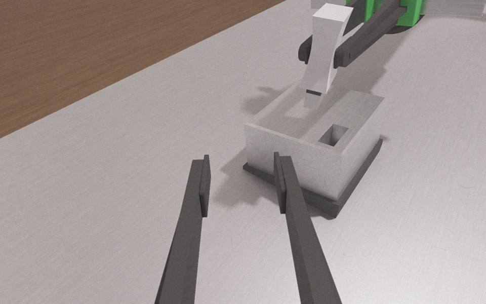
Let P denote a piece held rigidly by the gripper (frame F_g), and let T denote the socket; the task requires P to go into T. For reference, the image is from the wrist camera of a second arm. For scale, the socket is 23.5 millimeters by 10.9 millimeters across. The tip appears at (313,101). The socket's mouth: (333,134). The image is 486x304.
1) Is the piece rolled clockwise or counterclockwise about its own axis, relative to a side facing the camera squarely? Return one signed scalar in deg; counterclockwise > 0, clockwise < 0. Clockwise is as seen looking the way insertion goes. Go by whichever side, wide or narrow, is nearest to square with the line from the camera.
-8
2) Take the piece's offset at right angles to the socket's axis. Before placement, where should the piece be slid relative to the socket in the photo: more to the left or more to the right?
It should be slid more to the right.
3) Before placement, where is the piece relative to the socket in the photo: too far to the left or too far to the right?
It's too far to the left.
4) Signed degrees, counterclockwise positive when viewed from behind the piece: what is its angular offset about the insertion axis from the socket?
+13
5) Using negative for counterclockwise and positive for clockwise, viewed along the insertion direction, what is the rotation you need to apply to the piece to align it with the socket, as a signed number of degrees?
+13°
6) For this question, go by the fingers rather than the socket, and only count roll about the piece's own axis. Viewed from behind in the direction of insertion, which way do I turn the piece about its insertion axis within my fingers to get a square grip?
Clockwise
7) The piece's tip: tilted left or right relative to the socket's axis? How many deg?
8° left
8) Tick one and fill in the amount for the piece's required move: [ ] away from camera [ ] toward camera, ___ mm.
Toward camera, 6.1 mm
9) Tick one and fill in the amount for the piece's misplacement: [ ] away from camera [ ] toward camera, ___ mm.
Away from camera, 6.1 mm
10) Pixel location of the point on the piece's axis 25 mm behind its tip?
(322,63)
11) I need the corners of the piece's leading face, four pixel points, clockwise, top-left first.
(311,93), (323,96), (316,110), (303,106)
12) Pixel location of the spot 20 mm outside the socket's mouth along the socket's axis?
(336,107)
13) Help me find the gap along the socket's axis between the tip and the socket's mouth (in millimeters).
19.8
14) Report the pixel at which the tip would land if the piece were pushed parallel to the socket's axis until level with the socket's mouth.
(312,128)
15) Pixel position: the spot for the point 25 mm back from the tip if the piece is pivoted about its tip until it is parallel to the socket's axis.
(316,63)
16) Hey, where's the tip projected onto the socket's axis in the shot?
(336,107)
